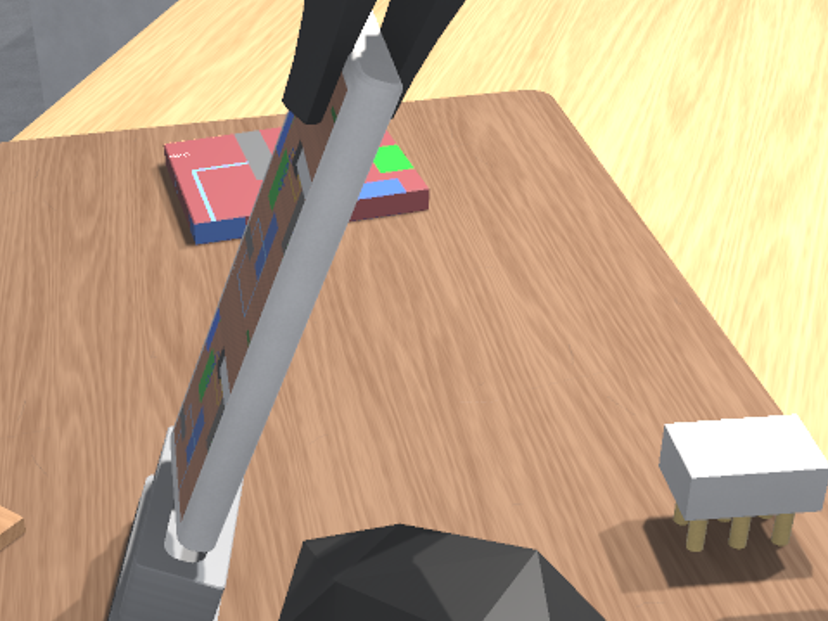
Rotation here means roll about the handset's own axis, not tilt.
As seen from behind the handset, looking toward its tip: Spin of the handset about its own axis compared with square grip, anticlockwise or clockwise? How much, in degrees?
Clockwise, 31.6 degrees
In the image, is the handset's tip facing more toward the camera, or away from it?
Away
